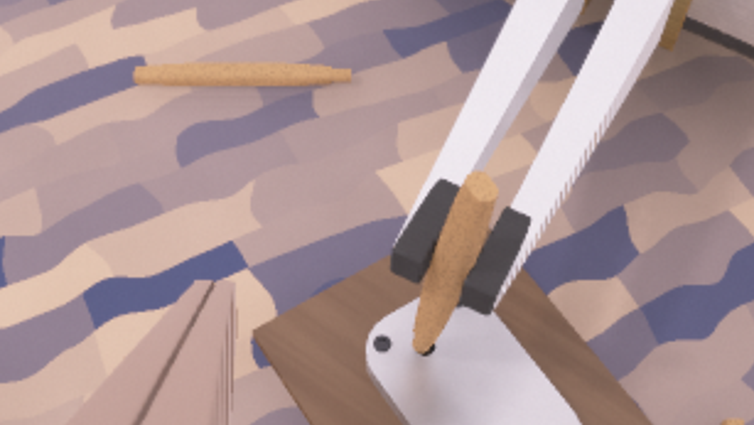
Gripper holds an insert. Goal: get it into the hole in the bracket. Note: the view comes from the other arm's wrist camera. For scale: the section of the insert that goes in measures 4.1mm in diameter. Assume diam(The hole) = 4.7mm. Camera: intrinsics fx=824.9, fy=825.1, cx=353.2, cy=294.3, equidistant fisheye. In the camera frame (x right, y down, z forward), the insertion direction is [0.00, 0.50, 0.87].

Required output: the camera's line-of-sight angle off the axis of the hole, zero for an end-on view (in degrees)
27°
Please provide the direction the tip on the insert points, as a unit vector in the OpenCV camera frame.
[-0.07, 0.42, 0.91]
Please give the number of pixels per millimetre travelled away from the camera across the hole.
4.0
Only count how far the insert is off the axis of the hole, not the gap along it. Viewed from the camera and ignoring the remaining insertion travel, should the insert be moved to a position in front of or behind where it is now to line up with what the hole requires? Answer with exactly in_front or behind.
behind
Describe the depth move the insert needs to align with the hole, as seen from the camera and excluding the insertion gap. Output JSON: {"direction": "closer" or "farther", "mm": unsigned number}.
{"direction": "farther", "mm": 1.0}
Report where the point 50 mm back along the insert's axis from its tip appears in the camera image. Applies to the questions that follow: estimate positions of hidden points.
(463, 234)
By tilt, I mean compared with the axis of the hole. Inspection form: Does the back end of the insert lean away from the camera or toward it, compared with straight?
The back end leans 4° toward the camera.
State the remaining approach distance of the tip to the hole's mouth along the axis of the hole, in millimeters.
2.6 mm
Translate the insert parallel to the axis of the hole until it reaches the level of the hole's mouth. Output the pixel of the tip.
(420, 349)
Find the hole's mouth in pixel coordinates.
(425, 346)
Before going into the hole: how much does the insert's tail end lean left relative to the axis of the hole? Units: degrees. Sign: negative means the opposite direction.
-5
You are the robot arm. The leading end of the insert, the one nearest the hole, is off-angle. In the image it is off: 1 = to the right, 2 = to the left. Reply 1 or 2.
2
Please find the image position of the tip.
(420, 344)
